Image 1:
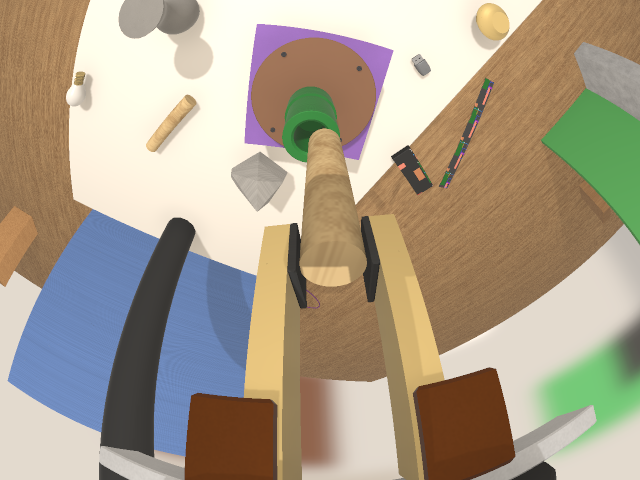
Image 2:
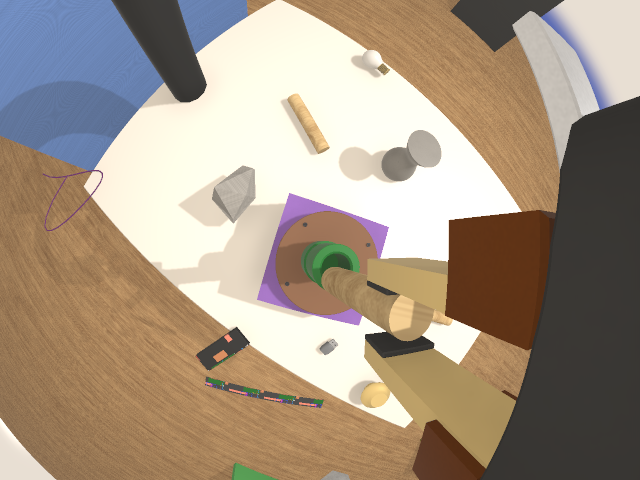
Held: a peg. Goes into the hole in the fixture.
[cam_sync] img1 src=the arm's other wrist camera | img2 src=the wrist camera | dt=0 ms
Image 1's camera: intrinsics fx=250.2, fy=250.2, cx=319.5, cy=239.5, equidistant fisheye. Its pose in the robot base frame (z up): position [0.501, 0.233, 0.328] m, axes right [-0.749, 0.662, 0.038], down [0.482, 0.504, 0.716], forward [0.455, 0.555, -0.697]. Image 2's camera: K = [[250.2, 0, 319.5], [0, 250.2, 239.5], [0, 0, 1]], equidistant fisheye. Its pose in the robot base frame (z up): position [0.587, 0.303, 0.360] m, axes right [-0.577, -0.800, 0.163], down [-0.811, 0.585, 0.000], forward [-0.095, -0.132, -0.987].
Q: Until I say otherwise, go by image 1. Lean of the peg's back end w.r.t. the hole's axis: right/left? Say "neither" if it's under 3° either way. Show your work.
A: Tip at [324, 143]
50 mm back along its center line: [327, 180]
If it were straight, that would be at [330, 186]
The difference has a component of 2.5 px left
At about 2.14 px/mm, that's 2.5 / 2.14 = 1.2 mm
Its back end leans asin(1.2 / 50) = 1° that way, so its tip points right
So: neither
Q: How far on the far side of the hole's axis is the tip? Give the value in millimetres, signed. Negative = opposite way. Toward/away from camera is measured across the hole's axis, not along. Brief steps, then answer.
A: Image 1: tip at [324, 143], hole at [311, 138]
Image 2: tip at [334, 280], hole at [336, 268]
Let g be the gap along the axis, d the offset away from image 1's camera, and s the offset to the right in image 1
s ≈ 8.4 mm
In image 1 it looks 3.7 mm out along the axis: 0.38 g + 0.92 d - 0.06 s = 3.7
In image 2 it looks 2.6 mm out along the axis: 0.25 g - 0.88 d + 0.4 s = 2.6
Solving: g = 5.3 mm, d = 2.4 mm
So: 2.4
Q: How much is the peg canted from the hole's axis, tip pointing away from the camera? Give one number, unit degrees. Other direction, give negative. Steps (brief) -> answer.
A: Tip at [324, 143]
50 mm back along its center line: [327, 180]
If it were straight, that would be at [330, 186]
The difference has a component of 5.7 px towards the camera
At about 1.78 px/mm, that's 5.7 / 1.78 = 3.2 mm
Its back end leans asin(3.2 / 50) = 4° that way, so its tip points away from the camera
So: 4
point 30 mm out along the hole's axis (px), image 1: [311, 158]
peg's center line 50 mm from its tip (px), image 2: [359, 291]
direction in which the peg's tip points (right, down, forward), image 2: [-0.23, 0.02, 0.97]
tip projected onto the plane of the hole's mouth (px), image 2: [333, 279]
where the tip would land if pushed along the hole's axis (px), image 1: [324, 140]
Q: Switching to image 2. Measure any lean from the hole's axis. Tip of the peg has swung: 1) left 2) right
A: 1
